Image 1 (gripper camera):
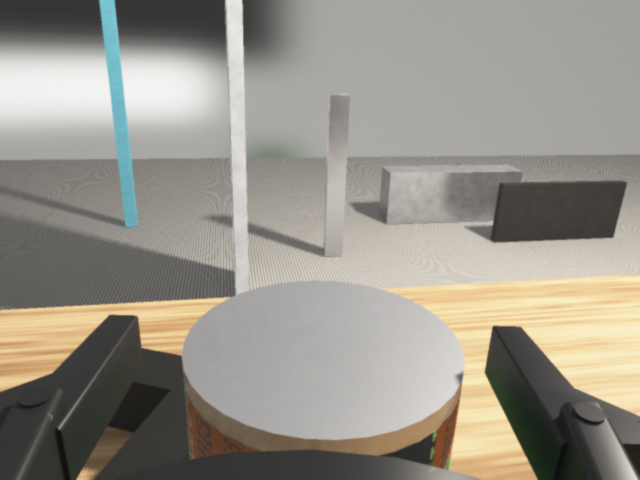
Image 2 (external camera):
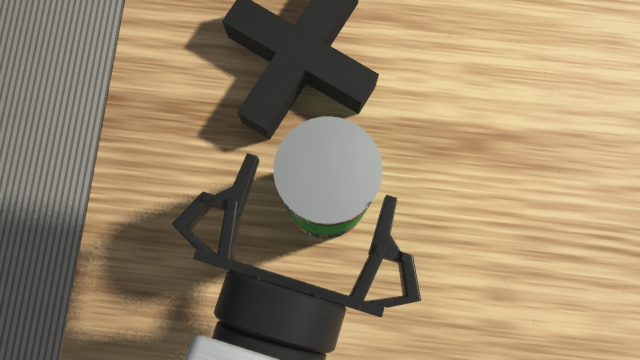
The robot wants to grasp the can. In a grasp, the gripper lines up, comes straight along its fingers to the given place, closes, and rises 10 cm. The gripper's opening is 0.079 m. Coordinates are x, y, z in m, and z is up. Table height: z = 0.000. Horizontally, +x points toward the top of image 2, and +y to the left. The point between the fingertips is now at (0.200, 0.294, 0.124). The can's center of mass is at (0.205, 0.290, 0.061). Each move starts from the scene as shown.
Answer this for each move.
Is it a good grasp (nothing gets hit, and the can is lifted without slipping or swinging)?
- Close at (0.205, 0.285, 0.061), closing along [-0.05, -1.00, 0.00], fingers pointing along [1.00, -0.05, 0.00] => Yes.
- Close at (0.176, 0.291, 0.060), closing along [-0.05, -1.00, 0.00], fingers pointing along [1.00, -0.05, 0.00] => No.
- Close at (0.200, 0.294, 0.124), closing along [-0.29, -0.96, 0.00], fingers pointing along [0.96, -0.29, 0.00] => Yes.
